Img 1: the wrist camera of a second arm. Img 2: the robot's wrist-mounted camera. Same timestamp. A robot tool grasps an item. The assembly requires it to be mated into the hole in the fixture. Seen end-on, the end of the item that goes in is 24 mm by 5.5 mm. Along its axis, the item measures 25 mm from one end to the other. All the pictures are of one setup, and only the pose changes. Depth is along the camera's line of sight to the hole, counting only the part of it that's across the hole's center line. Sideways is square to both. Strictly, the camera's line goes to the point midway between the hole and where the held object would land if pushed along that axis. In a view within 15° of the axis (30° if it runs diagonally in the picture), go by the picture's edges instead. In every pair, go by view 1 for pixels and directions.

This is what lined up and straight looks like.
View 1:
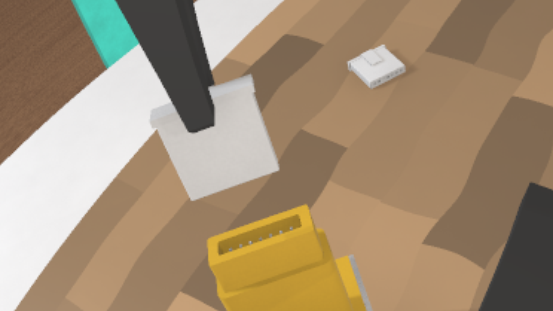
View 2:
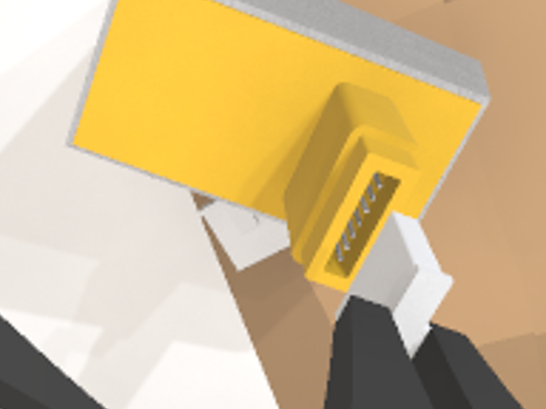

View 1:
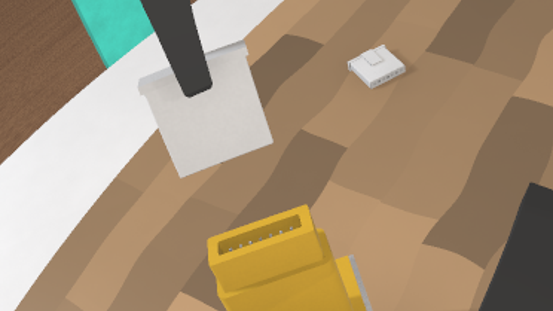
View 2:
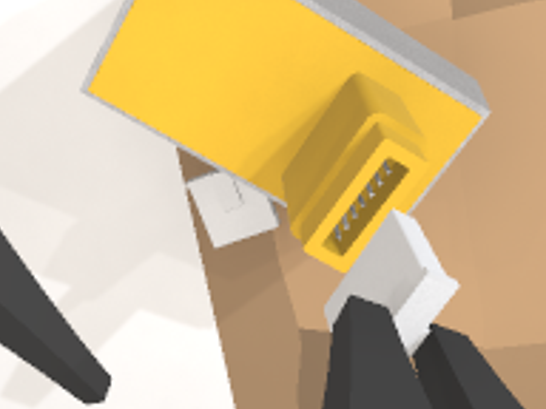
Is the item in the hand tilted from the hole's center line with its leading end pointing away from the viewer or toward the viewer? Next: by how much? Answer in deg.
Toward, 4°
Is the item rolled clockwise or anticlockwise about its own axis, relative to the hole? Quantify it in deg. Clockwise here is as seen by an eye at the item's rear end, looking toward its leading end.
Anticlockwise, 4°
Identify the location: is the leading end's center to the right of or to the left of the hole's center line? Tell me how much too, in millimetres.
Right, 0.4 mm
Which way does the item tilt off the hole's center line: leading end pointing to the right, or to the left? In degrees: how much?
Left, 1°
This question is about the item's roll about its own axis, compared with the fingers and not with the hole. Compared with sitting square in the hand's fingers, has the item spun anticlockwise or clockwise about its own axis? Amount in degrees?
Clockwise, 6°
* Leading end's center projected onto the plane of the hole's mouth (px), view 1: [263, 241]

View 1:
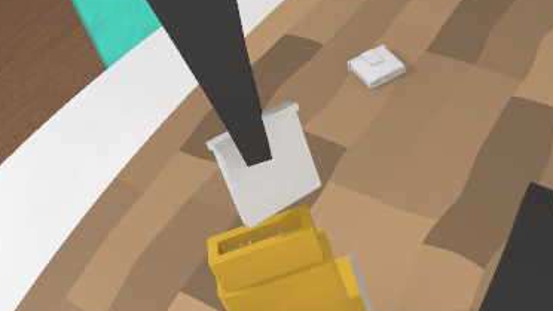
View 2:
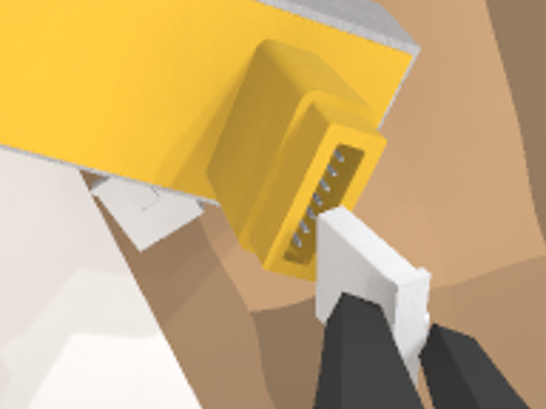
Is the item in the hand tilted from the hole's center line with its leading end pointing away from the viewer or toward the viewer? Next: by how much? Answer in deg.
Toward, 14°
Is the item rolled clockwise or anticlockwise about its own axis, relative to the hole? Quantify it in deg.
Anticlockwise, 28°
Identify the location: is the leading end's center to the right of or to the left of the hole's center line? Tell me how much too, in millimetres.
Right, 9.5 mm
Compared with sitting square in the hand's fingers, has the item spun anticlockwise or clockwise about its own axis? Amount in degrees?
Anticlockwise, 28°
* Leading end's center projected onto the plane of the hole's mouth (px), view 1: [287, 214]
